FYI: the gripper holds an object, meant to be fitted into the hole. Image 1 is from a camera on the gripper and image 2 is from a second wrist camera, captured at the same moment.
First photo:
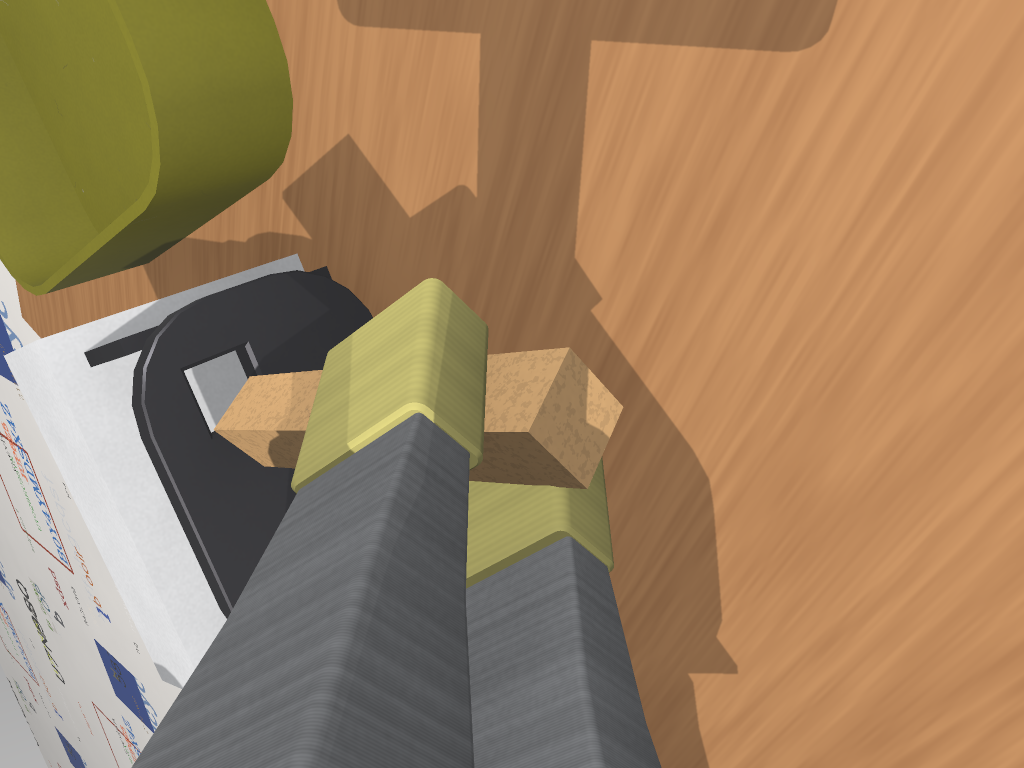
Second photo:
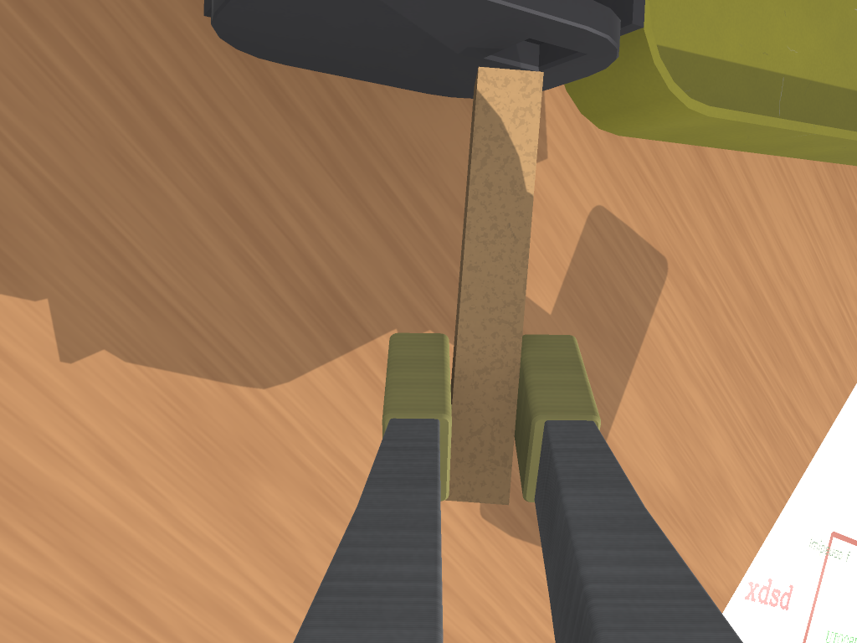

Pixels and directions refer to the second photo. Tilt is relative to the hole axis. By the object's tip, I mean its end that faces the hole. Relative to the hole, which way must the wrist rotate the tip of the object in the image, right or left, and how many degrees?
Left, 2 degrees
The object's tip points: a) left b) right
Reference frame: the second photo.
b
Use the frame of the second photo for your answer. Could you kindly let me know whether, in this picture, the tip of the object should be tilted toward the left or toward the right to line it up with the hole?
The tip should be tilted toward the left.
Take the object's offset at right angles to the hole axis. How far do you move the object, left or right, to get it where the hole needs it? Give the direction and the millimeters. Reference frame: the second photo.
4.8 mm right
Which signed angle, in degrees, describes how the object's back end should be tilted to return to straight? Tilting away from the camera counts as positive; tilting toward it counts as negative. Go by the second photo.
+2°
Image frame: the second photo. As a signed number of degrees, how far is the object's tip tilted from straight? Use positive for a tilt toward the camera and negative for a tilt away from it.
-2°
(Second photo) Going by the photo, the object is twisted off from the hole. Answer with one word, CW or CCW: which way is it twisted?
CCW
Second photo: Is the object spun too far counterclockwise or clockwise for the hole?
Counterclockwise
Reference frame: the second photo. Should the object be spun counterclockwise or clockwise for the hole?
Clockwise
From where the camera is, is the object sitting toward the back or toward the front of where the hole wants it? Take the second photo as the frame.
front
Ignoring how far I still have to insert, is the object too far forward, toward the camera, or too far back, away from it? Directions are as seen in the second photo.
It's too far forward.
